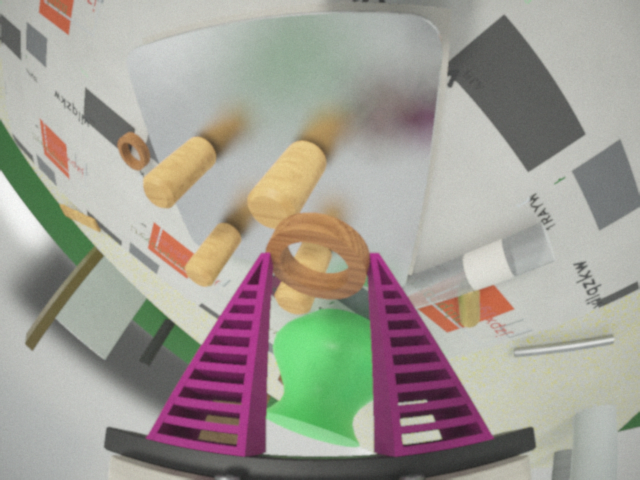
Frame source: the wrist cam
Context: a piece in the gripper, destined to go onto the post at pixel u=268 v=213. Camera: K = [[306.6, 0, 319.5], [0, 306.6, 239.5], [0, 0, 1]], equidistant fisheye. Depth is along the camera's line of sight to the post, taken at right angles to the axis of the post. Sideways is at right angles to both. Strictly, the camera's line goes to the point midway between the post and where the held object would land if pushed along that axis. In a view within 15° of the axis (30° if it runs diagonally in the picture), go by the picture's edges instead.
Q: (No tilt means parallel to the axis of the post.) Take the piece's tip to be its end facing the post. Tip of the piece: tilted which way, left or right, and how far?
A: 3° to the left

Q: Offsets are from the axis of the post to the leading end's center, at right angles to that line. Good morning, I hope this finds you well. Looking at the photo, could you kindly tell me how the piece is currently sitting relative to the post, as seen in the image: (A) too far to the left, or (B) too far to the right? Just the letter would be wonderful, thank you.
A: B

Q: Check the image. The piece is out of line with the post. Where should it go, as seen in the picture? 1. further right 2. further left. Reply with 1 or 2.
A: 2

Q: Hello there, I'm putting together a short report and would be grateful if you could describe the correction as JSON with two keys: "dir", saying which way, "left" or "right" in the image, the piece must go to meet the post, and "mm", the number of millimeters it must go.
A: {"dir": "left", "mm": 19.4}
